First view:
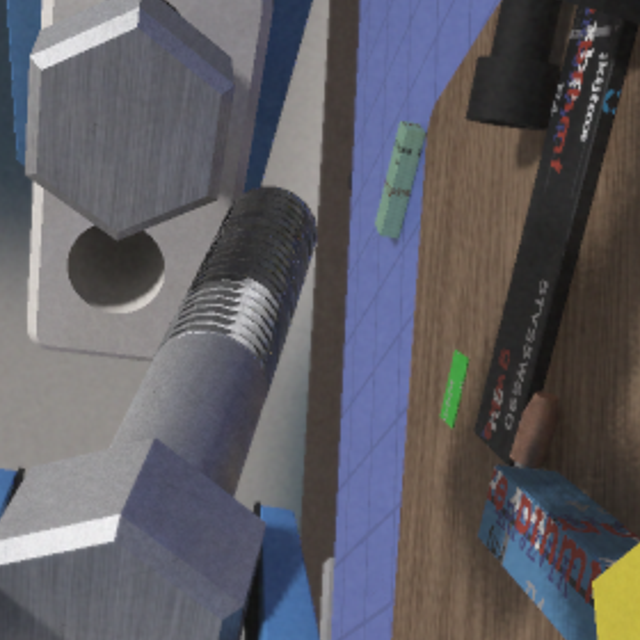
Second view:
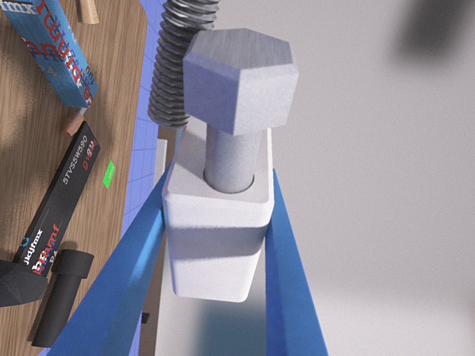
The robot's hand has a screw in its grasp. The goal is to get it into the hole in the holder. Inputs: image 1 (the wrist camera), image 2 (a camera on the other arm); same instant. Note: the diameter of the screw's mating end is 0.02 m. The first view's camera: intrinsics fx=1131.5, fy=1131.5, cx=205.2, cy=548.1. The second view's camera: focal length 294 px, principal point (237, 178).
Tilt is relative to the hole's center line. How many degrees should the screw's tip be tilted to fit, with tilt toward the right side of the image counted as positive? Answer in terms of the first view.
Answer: -13°
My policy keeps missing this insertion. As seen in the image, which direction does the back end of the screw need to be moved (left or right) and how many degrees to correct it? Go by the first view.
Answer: Right, 13 degrees
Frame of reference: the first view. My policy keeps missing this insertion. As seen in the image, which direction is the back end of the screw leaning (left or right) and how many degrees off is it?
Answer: Left, 13 degrees
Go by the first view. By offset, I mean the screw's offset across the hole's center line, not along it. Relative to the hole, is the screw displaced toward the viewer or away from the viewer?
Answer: Toward the viewer
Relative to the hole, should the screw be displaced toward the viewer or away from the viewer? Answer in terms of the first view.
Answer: Away from the viewer
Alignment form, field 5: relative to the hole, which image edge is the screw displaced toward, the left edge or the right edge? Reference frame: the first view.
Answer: Right edge
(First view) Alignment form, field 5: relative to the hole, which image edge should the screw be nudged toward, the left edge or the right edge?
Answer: Left edge
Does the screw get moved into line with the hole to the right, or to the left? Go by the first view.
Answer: left
